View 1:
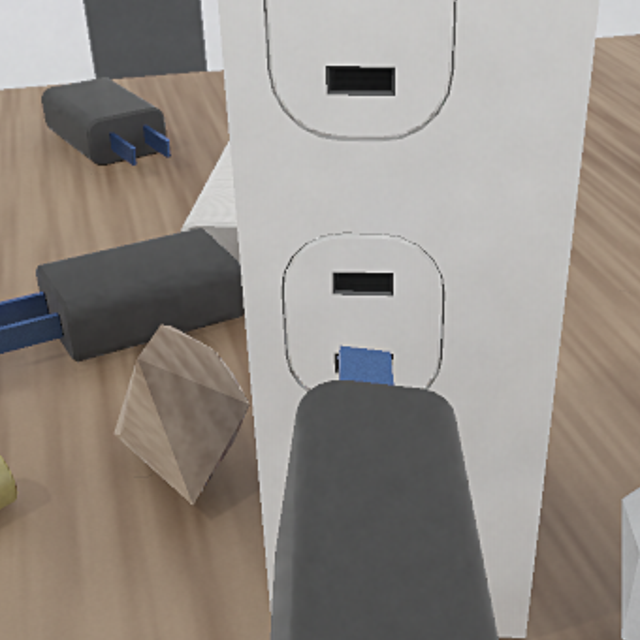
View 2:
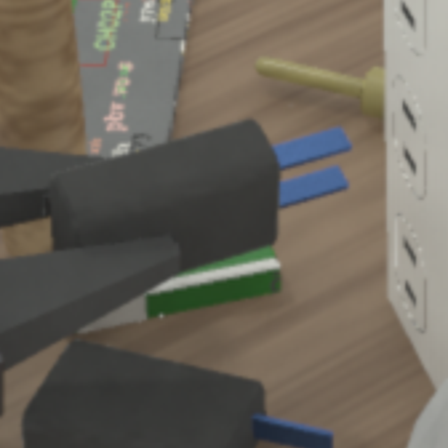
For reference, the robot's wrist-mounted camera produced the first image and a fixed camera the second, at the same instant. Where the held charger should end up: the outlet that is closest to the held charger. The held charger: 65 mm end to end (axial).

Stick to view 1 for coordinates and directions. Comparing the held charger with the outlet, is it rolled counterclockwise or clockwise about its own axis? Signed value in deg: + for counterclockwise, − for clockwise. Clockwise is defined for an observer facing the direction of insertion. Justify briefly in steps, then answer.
Across its tip, its midline runs from (331, 391) to (380, 396)
Matched to the outlet, that would run from (331, 394) to (381, 393)
So it's rolled about 10° clockwise
=> -10

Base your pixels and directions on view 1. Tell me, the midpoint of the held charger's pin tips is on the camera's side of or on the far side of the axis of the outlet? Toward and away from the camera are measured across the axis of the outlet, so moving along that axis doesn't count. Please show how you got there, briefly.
View 1: tip at (356, 394), outlet at (363, 324)
View 2: tip at (345, 157), outlet at (409, 137)
Let g be the gap along the axis, d the offset away from view 1's camera, and s the offset to the right in view 1
s ≈ 0.2 mm
In view 1 it looks 8.8 mm out along the axis: 0.5 g + 0.86 d = 8.8
In view 2 it looks 14.6 mm out along the axis: 0.97 g + 0.18 d - 0.17 s = 14.6
Solving: g = 14.8 mm, d = 1.6 mm
=> far side

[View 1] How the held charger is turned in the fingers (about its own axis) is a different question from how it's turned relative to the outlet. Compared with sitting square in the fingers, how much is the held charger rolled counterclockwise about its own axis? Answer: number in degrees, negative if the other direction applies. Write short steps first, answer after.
Across its tip, its midline runs from (331, 391) to (380, 396)
Square in the fingers, that would run from (331, 394) to (381, 393)
So it's rolled about 10° clockwise
=> -10

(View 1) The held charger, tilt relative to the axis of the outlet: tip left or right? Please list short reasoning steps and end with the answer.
Tip at (356, 394)
30 mm back along its center line: (364, 557)
If it were straight, that would be at (337, 557)
The difference has a component of 27.3 px right
At about 9.75 px/mm, that's 27.3 / 9.75 = 2.8 mm
Its tail end leans asin(2.8 / 30) = 5° that way, so its tip points left
=> left

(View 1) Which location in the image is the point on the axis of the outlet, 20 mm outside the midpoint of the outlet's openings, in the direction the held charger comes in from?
(353, 407)

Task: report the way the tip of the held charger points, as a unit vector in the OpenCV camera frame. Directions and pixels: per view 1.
[-0.05, -0.56, 0.83]

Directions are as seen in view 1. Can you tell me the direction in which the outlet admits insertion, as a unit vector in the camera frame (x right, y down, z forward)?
[0.05, -0.56, 0.83]

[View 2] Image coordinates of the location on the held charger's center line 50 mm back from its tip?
(129, 221)

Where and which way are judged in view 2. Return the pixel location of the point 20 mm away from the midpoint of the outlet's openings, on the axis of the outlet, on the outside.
(322, 157)

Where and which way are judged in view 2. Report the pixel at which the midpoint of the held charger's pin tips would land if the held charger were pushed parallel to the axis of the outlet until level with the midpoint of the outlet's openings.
(409, 143)

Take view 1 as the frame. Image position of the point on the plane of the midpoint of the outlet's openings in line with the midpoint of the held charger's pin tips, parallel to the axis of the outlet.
(363, 335)

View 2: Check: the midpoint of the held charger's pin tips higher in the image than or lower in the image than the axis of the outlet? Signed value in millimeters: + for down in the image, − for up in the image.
1.2

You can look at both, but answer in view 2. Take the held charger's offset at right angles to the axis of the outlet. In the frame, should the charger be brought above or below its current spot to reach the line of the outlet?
Above

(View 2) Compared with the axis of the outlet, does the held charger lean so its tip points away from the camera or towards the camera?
away

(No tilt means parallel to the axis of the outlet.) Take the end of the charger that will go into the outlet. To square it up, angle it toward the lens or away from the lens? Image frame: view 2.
Toward the lens
